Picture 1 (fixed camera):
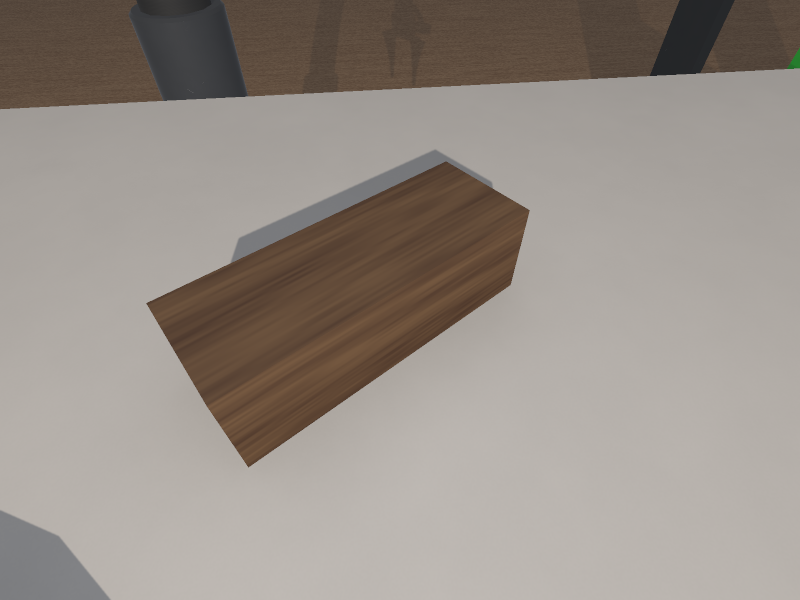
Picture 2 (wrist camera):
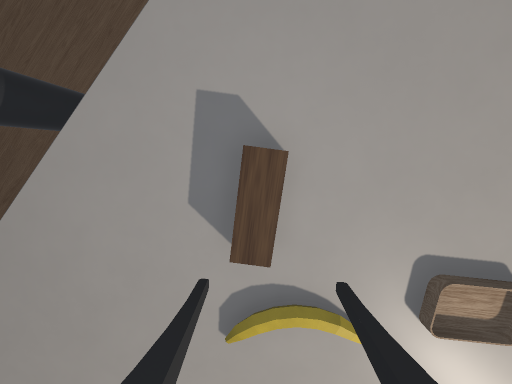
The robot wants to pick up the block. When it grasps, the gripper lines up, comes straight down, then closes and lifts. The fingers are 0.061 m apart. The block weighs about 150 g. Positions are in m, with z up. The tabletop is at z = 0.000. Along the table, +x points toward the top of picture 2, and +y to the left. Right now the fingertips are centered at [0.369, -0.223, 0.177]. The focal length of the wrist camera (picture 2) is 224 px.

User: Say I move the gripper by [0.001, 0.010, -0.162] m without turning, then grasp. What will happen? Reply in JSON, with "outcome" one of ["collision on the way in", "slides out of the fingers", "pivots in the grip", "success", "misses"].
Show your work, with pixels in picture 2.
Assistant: Open fingertips: [231, 201] and [282, 202]
Their height above the table: 0.015 m
Way in: clear.
The fingers overlap it by 0.027 m from their tips.
Width at the pads: 0.047 m
Once gripped, the pads press on it about 5° from head-on.
Weight: about 150 g
Center of mass: [257, 204], 0.002 m horizontally from the middle of where it's gripped
The pads can hold that.
Answer: {"outcome": "success"}
